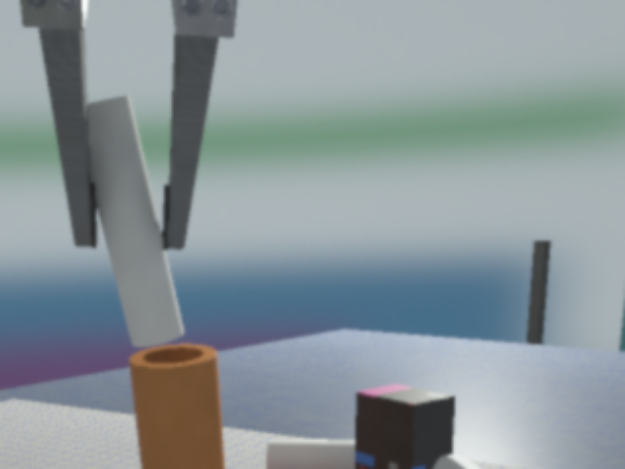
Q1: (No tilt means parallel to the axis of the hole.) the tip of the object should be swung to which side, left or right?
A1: left

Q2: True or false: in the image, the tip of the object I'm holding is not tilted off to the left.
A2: True

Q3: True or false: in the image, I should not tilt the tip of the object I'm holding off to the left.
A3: False

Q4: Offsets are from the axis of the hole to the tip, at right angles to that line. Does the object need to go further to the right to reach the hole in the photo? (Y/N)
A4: Y
